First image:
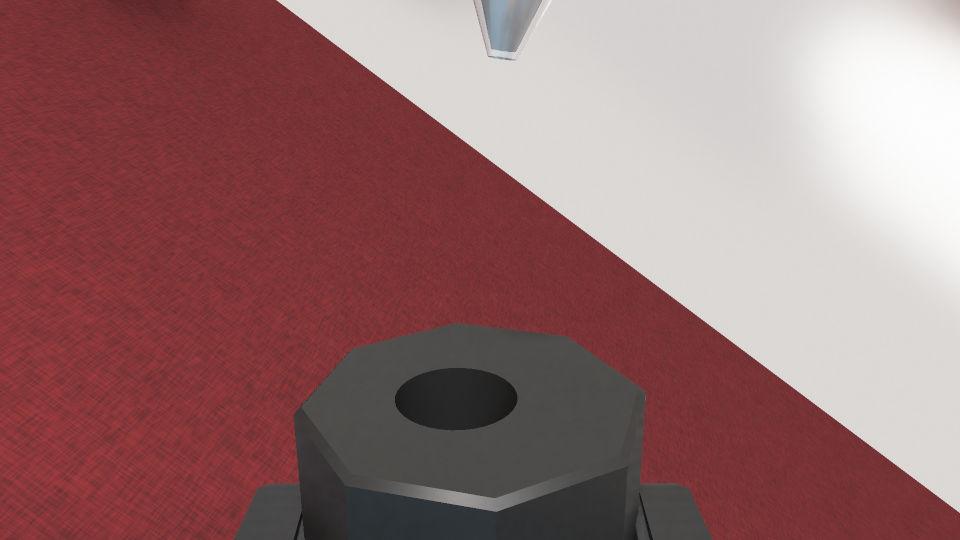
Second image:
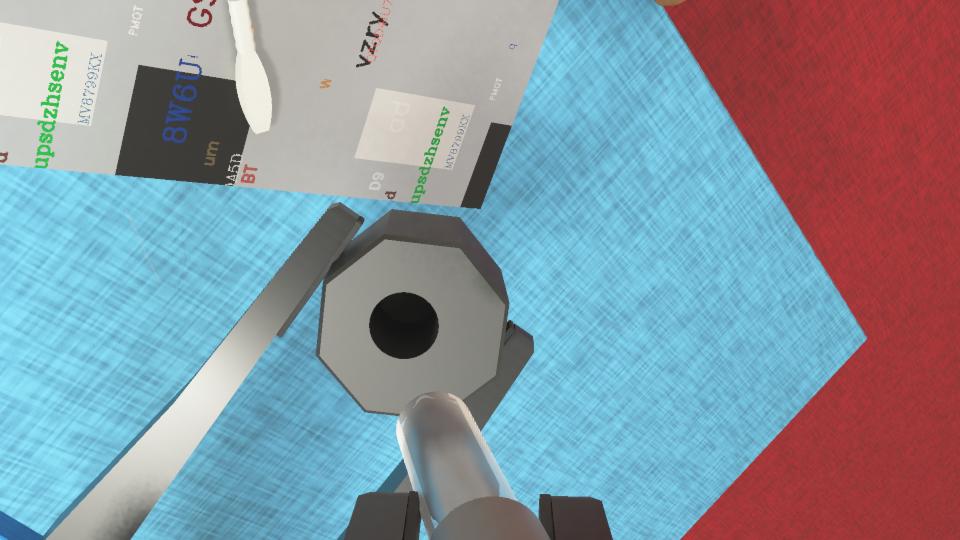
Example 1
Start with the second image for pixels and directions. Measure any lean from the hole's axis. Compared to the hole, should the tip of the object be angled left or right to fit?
Right.

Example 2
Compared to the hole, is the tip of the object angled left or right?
Left.

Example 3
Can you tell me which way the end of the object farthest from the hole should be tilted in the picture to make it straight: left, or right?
Left

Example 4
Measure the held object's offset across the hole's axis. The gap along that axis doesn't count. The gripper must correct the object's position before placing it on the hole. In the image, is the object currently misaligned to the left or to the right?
To the right

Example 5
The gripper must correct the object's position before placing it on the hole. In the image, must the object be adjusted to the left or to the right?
To the left

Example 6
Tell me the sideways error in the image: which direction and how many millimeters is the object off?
Right, 5.1 mm

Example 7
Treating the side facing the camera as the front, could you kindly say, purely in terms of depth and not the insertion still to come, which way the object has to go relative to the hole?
Toward the front
